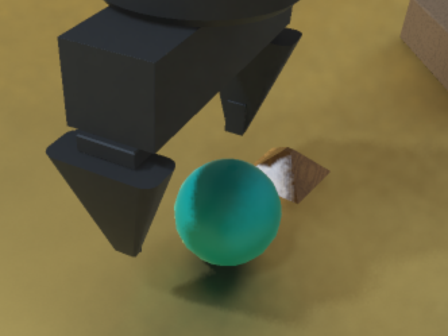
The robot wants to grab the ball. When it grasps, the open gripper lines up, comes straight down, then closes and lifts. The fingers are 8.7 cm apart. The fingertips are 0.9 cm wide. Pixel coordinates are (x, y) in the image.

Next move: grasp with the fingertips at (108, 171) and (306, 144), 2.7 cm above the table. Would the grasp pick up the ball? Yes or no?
No
